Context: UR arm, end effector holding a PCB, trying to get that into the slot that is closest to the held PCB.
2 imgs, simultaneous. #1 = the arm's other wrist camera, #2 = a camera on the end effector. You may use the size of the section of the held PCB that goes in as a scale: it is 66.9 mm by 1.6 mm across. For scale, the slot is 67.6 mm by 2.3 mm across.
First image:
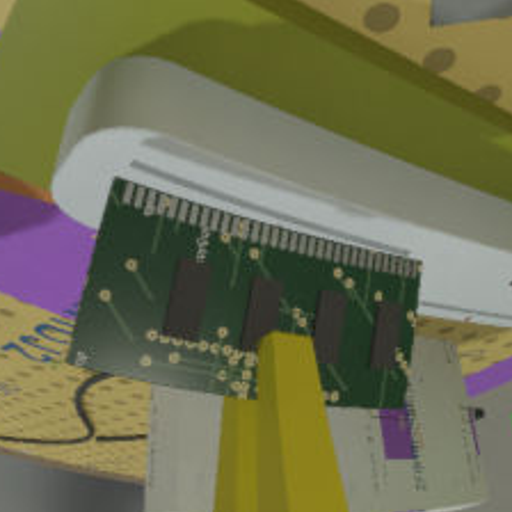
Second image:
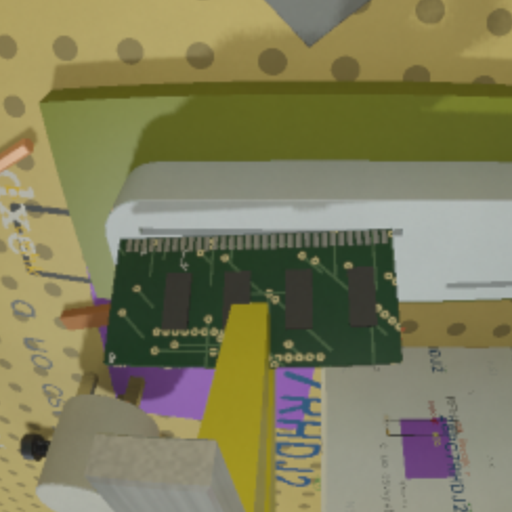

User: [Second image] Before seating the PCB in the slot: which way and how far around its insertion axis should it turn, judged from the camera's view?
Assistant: clockwise 4°
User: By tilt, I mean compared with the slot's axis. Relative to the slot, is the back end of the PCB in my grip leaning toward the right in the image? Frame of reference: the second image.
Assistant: Yes
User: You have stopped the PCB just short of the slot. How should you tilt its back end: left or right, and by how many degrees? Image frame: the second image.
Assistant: Left, 5°
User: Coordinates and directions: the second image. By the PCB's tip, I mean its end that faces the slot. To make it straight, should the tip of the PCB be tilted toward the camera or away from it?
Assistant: The tip should be tilted 24° away from the camera.
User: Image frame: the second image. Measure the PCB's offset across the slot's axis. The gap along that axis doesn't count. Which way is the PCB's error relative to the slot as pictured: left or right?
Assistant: Left
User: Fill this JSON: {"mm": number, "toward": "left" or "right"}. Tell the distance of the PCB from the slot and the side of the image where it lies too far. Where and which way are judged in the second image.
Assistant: {"mm": 4.1, "toward": "left"}
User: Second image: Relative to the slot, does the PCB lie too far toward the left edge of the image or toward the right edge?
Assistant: It lies too far toward the left edge.
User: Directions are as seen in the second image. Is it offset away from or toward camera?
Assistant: Toward
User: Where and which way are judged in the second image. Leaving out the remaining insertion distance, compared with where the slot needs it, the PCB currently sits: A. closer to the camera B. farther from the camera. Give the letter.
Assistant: A
